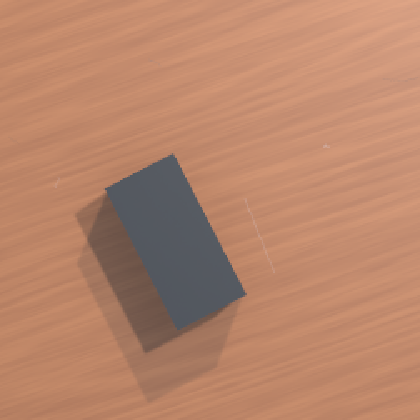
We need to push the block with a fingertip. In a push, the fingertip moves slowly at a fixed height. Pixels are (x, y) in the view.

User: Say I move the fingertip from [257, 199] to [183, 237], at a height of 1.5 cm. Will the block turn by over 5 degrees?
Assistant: No
